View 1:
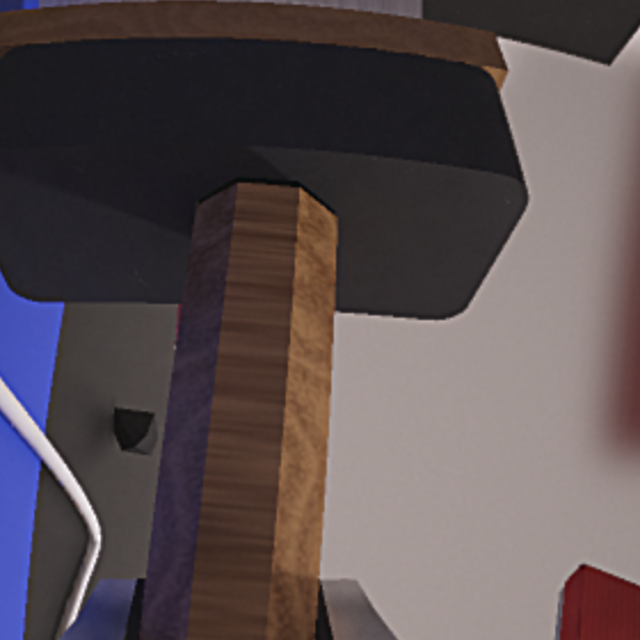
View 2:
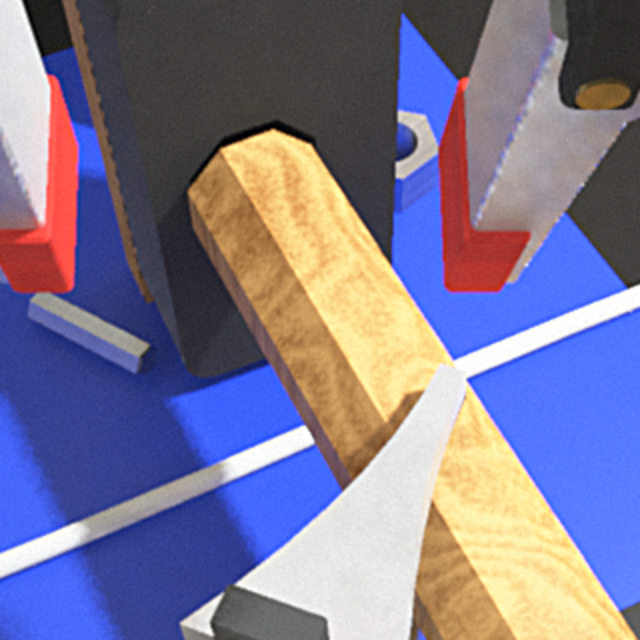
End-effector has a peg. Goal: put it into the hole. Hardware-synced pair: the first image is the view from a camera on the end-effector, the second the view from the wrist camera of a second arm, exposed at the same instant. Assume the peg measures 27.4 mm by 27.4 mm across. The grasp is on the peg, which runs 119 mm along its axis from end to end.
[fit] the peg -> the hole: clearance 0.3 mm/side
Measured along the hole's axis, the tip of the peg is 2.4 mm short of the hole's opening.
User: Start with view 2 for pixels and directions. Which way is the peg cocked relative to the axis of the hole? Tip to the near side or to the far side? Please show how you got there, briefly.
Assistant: If it were straight, the peg would be seen about 48° from end-on
It's seen about 51° from end-on
Its tail end leans 51 - 48 = 3° to the far side, so its tip points to the near side
=> near side
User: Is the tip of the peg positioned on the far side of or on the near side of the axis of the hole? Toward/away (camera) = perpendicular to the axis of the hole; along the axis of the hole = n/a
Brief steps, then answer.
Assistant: View 2: tip at [251, 187], hole at [255, 178]
View 1: tip at [265, 227], hole at [263, 224]
Let g be the gap along the axis, d the offset away from view 2's camera, and s the offset to the right in view 2
s ≈ -1.6 mm
In view 2 it looks 1.1 mm out along the axis: 0.74 g + 0.68 d = 1.1
In view 1 it looks 0.5 mm across the axis (right is positive): -0.97 d + 0.26 s = 0.5
Solving: g = 2.4 mm, d = -0.9 mm
=> near side
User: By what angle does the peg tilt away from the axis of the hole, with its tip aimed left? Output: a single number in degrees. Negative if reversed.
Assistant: 1
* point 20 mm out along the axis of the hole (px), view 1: [260, 304]
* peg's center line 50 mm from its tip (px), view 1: [243, 463]
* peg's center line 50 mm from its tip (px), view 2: [361, 367]
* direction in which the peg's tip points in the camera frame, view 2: [-0.43, -0.78, 0.46]
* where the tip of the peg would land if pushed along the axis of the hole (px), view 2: [247, 179]
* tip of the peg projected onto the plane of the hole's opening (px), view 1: [266, 218]
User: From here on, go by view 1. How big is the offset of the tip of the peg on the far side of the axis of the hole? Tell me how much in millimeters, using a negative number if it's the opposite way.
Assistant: -1.8
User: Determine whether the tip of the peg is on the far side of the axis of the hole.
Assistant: no
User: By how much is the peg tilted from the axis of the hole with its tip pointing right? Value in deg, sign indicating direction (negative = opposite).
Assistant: 3
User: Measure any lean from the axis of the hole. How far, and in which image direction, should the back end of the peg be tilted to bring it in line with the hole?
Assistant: 3° to the right
